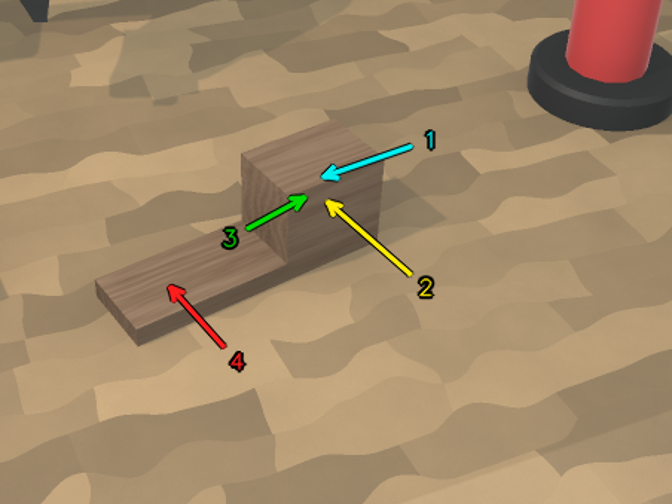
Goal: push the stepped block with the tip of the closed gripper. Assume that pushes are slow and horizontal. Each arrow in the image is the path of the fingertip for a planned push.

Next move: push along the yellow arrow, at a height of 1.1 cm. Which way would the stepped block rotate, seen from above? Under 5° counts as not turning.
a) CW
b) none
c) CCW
c
